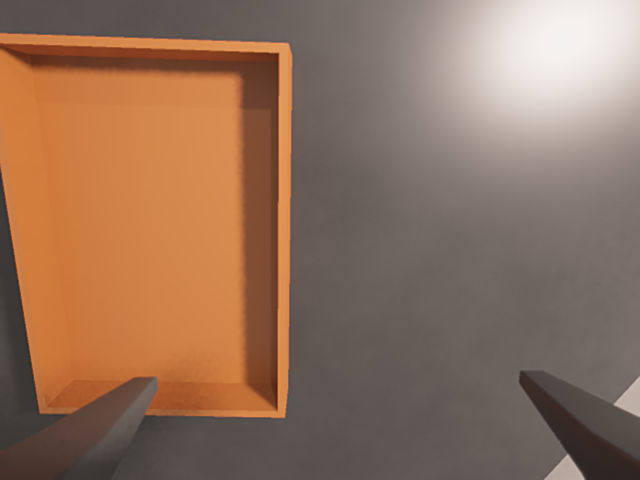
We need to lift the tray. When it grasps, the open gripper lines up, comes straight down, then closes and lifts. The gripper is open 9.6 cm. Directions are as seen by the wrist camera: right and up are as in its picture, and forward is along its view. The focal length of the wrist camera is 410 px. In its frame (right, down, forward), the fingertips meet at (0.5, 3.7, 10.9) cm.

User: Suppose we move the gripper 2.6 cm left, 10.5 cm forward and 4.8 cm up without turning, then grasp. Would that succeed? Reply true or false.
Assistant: true

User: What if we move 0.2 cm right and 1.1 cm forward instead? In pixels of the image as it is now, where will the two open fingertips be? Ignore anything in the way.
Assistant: (179, 369) and (509, 364)

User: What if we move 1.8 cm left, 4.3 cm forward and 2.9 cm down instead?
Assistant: (154, 419) and (415, 415)

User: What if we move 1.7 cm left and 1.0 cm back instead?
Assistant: (69, 396) and (468, 390)

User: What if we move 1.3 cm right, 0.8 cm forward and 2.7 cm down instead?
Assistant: (215, 466) and (552, 460)

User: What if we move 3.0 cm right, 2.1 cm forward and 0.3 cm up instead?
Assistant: (280, 349) and (581, 344)

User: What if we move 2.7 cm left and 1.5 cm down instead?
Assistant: (56, 437) and (418, 431)

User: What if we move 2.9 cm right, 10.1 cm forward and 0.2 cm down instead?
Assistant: (292, 316) and (480, 313)
